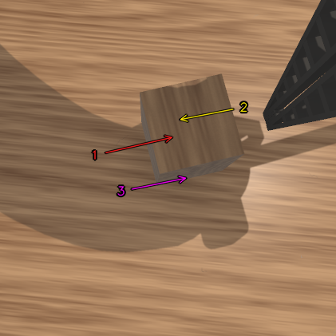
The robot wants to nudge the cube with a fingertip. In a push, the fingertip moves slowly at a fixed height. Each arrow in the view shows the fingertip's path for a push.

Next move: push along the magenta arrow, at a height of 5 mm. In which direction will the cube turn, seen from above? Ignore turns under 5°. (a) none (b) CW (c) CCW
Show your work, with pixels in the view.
The push goes from (131, 189) to (185, 178).
In the view, it goes mostly right.
The center of mass is at (185, 136). Projected to the push's height, it's at (182, 144).
The push's line passes below the center of mass.
Pushing right, below the center of mass, turns it counterclockwise.
Answer: c
